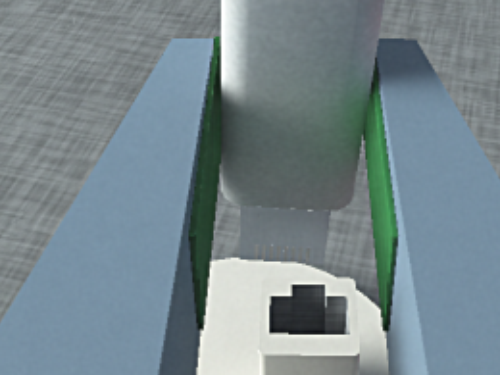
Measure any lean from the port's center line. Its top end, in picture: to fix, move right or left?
left
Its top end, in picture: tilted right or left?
right
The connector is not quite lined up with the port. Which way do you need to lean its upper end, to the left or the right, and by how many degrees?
To the left, 3°
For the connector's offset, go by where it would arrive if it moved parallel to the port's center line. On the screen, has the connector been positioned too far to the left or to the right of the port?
It has been positioned too far to the left.
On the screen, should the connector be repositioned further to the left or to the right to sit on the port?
It should be repositioned further to the right.
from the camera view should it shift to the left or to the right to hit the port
to the right
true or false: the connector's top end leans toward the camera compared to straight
true
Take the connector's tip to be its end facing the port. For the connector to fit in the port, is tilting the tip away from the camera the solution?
No
